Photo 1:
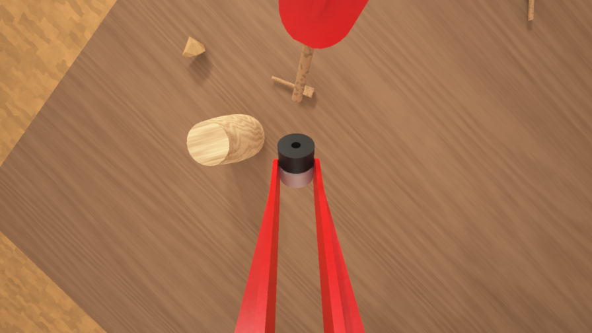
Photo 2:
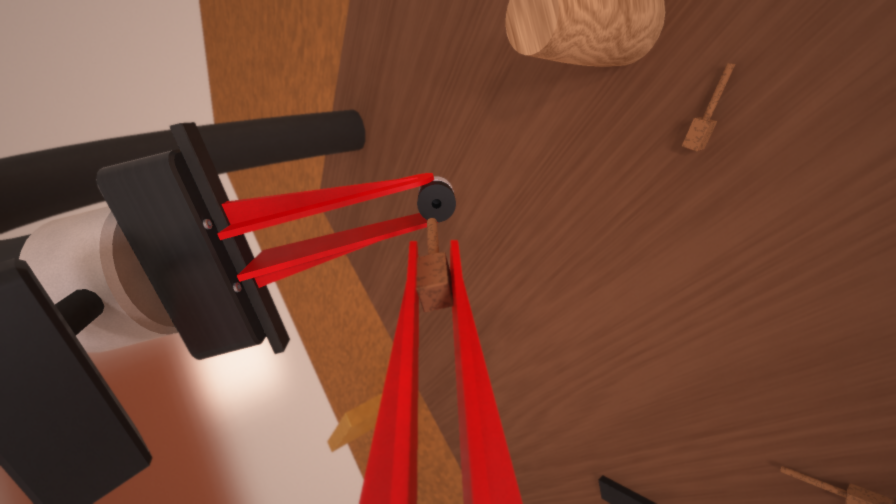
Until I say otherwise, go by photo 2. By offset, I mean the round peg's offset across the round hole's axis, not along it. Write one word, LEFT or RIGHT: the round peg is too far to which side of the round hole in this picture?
LEFT

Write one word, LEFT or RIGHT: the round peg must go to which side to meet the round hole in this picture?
RIGHT

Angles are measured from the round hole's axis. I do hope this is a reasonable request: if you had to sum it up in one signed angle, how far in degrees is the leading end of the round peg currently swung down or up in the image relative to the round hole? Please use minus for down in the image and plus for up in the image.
+12°

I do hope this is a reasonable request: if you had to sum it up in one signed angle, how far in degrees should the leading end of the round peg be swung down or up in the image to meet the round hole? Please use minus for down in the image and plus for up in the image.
-12°

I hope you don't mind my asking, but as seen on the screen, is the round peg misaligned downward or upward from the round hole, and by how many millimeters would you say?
Downward, 1.2 mm

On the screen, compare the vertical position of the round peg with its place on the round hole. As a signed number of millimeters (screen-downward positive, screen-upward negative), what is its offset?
+1.2 mm

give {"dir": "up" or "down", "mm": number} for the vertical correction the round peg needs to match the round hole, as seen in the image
{"dir": "up", "mm": 1.2}
